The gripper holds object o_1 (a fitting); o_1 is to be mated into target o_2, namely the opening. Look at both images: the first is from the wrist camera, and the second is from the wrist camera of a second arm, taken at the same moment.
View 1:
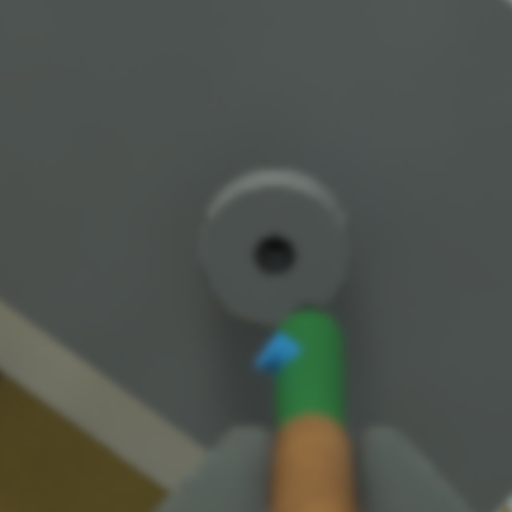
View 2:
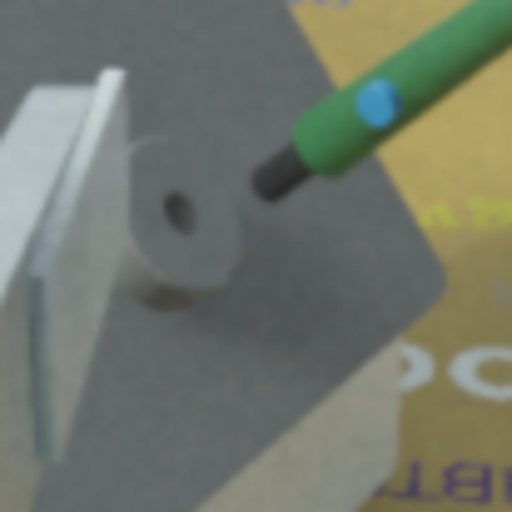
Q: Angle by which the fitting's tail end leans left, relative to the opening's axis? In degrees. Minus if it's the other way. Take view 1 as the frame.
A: -1

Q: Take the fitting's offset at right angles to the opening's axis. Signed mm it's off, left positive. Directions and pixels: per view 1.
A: -4 mm

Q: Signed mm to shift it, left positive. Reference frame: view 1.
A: 4 mm

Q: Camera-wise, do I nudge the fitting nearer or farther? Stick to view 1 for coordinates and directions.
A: nearer

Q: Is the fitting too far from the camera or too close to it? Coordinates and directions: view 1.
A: Too far from the camera, by 5 mm.

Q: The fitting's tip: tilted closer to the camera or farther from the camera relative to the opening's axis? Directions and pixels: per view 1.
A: farther
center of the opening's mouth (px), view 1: (274, 255)
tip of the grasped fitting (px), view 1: (308, 322)
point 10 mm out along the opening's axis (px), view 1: (271, 284)
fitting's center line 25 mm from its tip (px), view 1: (310, 394)
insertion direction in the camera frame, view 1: [0.00, -0.18, 0.98]
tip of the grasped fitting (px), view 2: (265, 185)
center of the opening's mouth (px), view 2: (181, 213)
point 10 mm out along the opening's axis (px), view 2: (248, 174)
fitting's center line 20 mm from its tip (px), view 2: (393, 94)
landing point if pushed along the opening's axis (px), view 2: (226, 208)
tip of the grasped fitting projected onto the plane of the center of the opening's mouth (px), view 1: (308, 303)

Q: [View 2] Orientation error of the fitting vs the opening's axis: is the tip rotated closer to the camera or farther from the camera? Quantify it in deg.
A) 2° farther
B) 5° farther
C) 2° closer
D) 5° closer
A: A

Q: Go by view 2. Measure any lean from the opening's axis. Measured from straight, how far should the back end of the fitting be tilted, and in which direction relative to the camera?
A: 2°, away from the camera
